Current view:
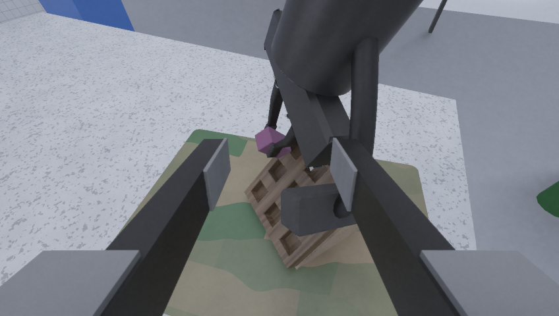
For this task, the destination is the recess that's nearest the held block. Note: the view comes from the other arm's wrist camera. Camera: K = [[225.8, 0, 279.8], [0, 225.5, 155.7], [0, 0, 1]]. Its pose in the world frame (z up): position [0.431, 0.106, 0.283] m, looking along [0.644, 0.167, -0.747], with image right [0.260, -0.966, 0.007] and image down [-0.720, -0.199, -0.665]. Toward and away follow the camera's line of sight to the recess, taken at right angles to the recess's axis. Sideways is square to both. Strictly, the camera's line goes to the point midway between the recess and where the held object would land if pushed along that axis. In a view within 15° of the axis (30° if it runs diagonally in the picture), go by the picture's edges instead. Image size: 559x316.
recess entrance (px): x=296, y=148
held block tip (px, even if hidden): x=282, y=147
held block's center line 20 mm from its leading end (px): x=272, y=143
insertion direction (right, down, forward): [0.60, 0.22, 0.77]
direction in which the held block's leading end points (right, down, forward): [0.58, 0.24, 0.78]
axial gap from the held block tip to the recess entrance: 11.7 mm
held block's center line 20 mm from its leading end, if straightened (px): x=272, y=143
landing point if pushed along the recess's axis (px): x=288, y=150
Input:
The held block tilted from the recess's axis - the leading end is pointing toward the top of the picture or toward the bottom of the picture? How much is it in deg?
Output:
2° down
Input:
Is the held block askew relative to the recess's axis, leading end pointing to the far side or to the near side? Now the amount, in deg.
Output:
1° to the far side
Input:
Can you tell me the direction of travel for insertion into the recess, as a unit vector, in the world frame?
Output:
[0.50, -0.49, -0.72]
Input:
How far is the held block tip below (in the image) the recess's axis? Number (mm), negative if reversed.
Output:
6.1
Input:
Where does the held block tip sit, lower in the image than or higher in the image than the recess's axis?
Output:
lower
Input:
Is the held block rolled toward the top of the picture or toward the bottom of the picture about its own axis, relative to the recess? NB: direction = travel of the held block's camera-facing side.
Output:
down
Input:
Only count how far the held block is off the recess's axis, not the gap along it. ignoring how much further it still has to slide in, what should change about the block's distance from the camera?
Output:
make it closer
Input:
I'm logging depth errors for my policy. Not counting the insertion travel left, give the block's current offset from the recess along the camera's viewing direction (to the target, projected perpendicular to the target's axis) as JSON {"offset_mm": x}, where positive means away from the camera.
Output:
{"offset_mm": 10.1}
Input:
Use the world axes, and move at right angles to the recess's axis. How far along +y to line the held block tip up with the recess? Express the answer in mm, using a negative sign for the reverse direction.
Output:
-9.8
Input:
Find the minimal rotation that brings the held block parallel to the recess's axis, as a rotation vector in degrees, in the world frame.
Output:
[-1, -1, 0]
